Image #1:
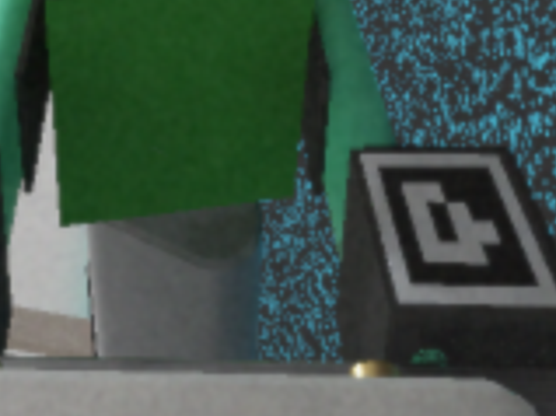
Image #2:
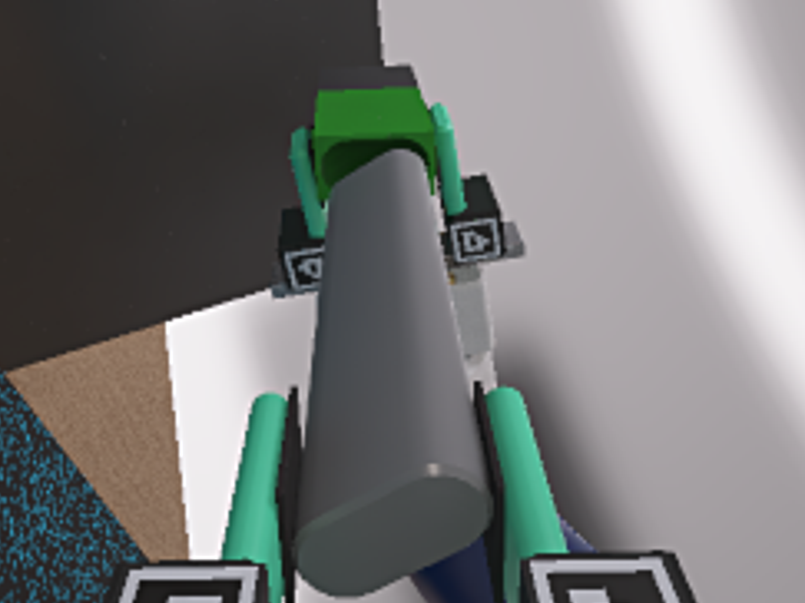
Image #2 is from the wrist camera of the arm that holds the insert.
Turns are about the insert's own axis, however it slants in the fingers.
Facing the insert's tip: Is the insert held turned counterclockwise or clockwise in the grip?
Clockwise
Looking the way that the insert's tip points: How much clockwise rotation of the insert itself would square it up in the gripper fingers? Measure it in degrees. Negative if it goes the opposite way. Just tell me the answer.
31
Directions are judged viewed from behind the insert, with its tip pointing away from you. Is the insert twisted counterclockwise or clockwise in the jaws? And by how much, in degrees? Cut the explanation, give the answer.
31° counterclockwise
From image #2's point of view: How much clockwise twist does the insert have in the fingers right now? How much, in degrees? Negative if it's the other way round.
-31
